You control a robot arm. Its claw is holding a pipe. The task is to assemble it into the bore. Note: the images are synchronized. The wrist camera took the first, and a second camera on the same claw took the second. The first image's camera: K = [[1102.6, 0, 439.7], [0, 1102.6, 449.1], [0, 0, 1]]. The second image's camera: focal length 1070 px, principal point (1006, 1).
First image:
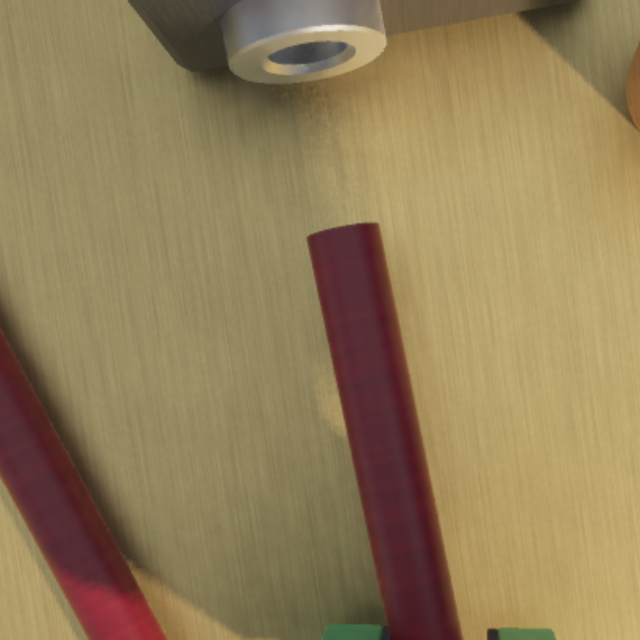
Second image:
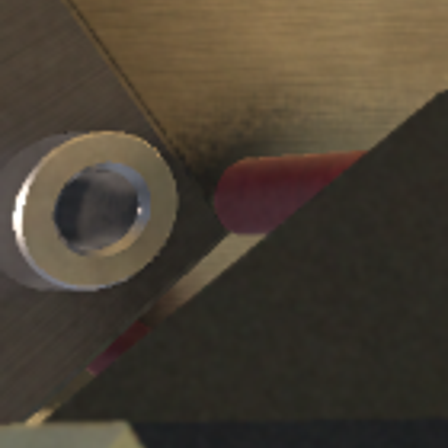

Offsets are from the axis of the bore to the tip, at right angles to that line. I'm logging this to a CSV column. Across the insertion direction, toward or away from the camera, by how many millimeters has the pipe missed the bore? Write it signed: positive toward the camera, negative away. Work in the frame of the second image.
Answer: -1.0

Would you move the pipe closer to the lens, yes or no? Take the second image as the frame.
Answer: Yes

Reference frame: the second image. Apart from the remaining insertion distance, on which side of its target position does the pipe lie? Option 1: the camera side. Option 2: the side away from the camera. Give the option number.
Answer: 2

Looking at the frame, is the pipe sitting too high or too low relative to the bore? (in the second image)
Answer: Too high

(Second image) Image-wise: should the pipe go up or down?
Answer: Down

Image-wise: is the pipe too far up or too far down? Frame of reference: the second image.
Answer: Too far up
